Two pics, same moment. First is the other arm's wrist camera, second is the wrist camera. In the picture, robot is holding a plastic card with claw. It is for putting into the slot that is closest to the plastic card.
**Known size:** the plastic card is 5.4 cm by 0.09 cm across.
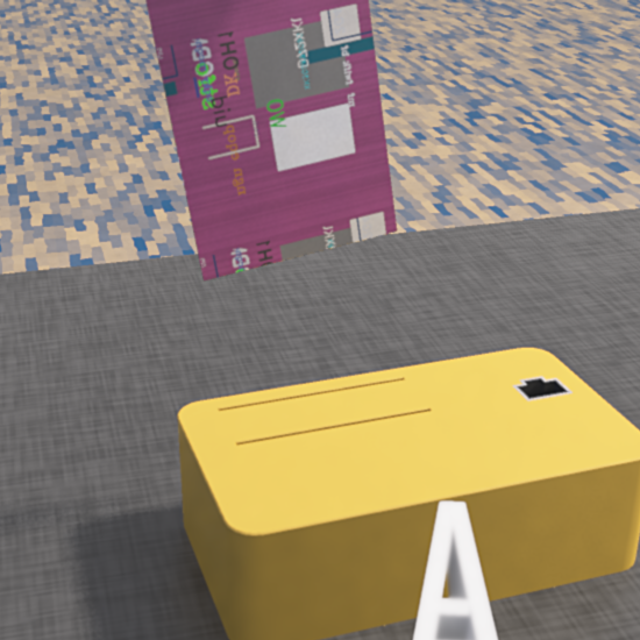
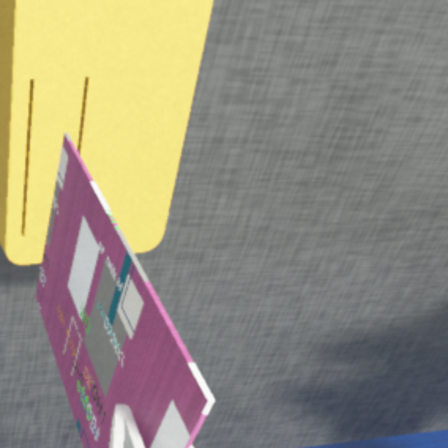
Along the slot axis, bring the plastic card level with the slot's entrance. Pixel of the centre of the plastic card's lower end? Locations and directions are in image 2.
(12, 170)

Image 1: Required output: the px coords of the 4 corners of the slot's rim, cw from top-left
(221, 407), (399, 377), (400, 379), (222, 409)

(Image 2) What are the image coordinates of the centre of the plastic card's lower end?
(49, 223)

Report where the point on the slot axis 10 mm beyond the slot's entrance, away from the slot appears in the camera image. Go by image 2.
(36, 176)

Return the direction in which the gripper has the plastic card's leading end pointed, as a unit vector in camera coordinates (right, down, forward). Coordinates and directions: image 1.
[0.17, 0.89, 0.42]

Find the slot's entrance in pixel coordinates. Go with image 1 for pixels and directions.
(312, 393)

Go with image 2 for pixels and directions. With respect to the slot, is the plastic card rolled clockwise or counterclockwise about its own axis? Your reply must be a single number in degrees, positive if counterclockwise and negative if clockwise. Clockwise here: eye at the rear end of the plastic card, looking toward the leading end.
-2

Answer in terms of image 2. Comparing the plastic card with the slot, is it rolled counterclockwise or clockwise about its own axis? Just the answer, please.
Clockwise

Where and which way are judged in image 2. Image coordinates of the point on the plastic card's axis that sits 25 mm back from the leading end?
(72, 279)

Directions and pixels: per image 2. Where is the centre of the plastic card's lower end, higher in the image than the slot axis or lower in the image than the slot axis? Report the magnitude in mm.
1.6 mm lower

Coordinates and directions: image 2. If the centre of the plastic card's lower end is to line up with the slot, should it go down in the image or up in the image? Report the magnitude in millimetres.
1.6 mm up

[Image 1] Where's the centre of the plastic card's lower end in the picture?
(301, 255)

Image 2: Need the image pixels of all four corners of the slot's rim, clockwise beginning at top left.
(30, 83), (34, 83), (24, 235), (21, 235)

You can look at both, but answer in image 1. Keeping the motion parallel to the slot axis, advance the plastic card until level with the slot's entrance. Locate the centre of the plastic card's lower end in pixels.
(301, 385)

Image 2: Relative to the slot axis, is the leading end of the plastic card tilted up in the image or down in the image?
Up

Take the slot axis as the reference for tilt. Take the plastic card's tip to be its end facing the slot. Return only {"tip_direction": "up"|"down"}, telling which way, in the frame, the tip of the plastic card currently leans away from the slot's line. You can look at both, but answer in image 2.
{"tip_direction": "up"}

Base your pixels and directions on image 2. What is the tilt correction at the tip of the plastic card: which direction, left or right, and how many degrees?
Left, 4°

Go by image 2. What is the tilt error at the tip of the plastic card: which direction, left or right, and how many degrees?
Right, 4°

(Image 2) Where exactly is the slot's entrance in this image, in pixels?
(27, 165)

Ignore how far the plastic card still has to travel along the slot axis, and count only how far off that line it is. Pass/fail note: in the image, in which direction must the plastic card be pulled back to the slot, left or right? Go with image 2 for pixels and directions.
Right

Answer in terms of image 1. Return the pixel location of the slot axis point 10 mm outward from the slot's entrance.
(313, 361)

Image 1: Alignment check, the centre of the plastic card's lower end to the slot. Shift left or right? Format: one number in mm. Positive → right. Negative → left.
+3.2

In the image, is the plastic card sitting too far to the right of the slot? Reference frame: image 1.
No
